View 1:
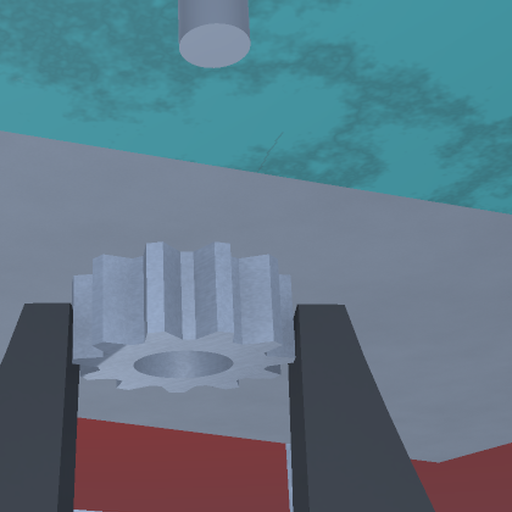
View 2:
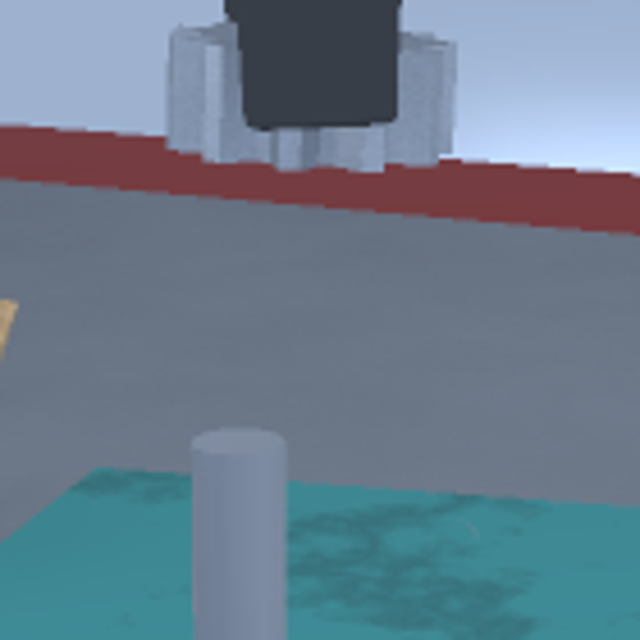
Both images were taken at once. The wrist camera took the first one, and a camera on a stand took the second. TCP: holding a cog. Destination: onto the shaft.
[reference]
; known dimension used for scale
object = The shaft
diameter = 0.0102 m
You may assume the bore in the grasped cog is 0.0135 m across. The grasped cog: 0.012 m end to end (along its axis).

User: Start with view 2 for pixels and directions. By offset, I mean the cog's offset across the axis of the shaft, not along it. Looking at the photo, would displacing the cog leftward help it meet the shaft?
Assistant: Yes

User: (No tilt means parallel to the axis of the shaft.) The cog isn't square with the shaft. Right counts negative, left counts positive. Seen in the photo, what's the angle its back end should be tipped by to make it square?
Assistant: 2°

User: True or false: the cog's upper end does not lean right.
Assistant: false

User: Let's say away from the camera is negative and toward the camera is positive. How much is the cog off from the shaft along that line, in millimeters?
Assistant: +5.1 mm

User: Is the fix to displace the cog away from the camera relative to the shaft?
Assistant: Yes

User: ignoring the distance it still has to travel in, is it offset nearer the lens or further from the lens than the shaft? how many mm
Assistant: nearer the lens, 5.1 mm
